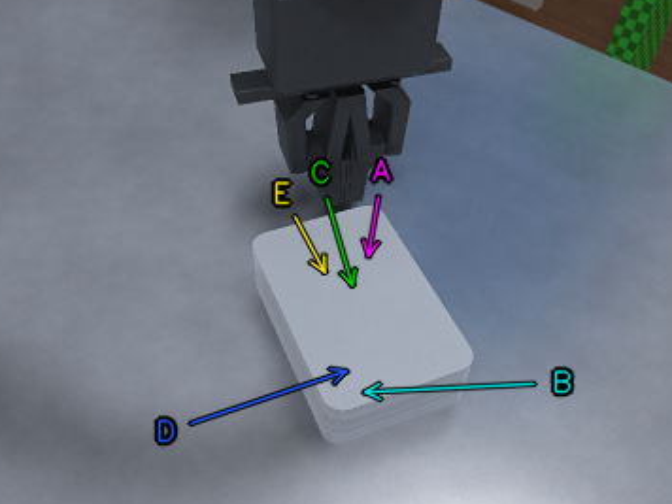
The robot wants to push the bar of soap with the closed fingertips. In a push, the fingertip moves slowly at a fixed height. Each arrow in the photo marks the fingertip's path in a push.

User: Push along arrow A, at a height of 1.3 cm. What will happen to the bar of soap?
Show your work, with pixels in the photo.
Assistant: The push goes from [378, 196] to [368, 255].
In the photo, it goes mostly down.
The center of mass is at [354, 317].
The push's line passes through the center of mass.
Pushing down, through the center of mass, slides it with almost no turn.
Answer: It slides along with almost no turn.
